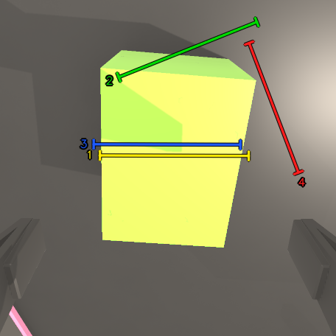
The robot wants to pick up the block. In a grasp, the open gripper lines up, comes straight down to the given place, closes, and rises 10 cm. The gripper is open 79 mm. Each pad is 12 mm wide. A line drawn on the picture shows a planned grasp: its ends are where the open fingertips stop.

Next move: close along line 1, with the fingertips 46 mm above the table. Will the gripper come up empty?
No
